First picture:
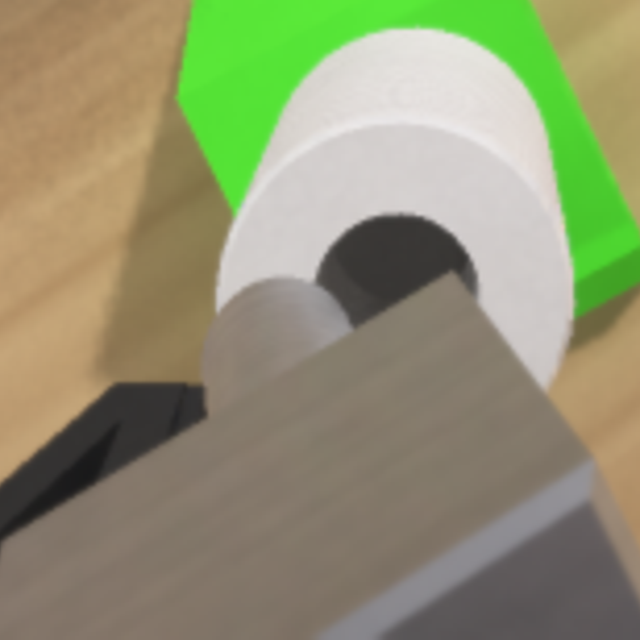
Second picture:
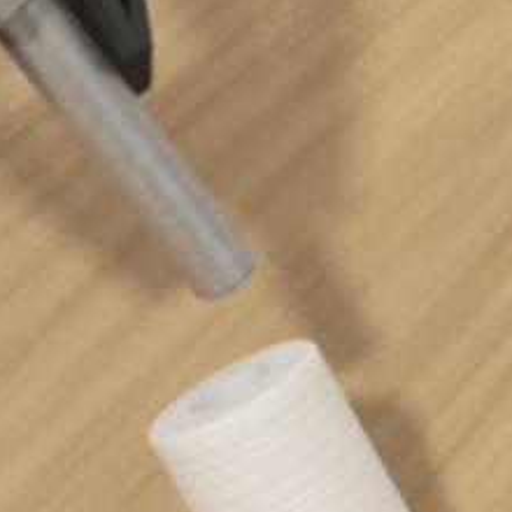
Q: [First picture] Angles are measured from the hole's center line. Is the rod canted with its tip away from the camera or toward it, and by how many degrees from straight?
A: Tip away from the camera, 7°
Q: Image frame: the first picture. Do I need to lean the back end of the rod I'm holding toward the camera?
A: No.
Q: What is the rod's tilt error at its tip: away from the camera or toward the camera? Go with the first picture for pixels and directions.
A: The tip is off by 7° away from the camera.
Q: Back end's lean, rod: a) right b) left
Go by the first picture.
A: a
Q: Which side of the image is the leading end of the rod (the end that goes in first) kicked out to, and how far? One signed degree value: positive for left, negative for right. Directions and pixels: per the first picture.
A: 7°
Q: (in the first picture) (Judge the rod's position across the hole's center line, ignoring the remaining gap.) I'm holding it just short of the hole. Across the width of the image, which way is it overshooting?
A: To the left.
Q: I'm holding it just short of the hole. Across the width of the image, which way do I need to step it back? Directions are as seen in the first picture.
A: To the right.
